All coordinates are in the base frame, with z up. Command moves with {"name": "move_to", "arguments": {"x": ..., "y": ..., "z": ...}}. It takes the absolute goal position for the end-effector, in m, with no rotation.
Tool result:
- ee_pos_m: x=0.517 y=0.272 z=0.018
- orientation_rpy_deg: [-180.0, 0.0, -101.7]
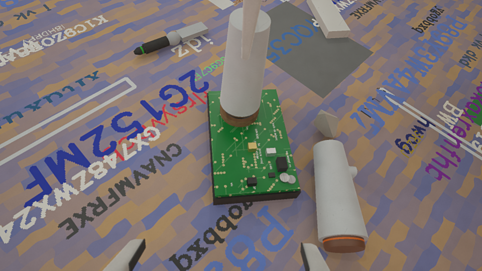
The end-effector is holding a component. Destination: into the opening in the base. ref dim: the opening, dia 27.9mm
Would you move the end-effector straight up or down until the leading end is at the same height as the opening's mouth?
{"name": "move_to", "arguments": {"x": 0.517, "y": 0.272, "z": 0.011}}

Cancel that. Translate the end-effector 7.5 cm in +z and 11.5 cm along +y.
{"name": "move_to", "arguments": {"x": 0.517, "y": 0.387, "z": 0.093}}

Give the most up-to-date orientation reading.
[-180.0, 0.0, -101.7]
